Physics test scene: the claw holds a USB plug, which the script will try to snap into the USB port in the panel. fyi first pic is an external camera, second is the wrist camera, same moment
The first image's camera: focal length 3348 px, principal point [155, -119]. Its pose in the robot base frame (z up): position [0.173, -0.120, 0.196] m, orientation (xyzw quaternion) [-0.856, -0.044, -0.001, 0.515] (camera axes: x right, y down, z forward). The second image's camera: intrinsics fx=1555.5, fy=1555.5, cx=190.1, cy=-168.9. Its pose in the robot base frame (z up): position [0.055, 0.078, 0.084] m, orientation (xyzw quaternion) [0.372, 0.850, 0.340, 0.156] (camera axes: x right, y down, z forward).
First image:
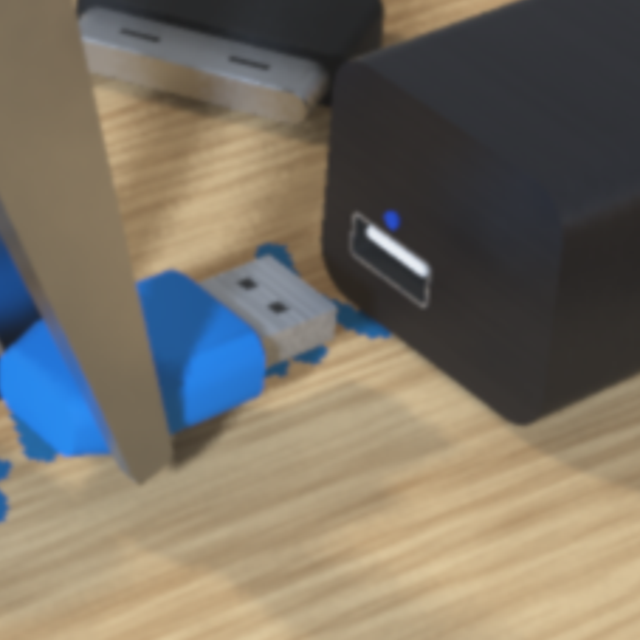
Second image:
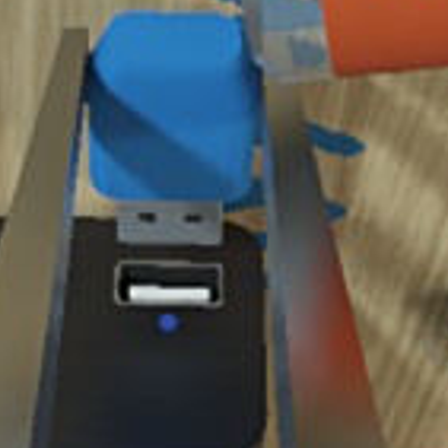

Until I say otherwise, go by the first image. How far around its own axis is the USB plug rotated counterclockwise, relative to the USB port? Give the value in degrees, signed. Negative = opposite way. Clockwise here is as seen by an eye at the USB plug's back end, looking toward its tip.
0

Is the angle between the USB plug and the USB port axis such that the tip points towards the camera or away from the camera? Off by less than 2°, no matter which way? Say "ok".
ok

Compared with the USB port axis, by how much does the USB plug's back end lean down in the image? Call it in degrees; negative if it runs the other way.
0
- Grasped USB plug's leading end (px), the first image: [302, 296]
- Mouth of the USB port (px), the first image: [389, 259]
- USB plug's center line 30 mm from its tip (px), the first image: [81, 386]
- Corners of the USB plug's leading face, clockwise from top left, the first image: [269, 253], [338, 306], [335, 340], [266, 286]
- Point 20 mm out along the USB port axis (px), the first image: [250, 316]
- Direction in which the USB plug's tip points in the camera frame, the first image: [0.80, -0.25, 0.55]
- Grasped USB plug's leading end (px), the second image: [169, 227]
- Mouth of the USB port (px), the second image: [169, 283]
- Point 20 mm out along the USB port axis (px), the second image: [171, 193]
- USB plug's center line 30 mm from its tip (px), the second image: [173, 72]
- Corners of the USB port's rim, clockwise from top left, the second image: [119, 263], [220, 266], [220, 303], [117, 301]
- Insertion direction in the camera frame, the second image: [-0.02, 0.72, 0.69]
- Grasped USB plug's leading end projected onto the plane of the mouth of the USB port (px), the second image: [168, 283]
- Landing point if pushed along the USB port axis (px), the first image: [390, 260]

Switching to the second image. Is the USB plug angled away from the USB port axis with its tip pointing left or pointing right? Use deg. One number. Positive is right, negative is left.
0
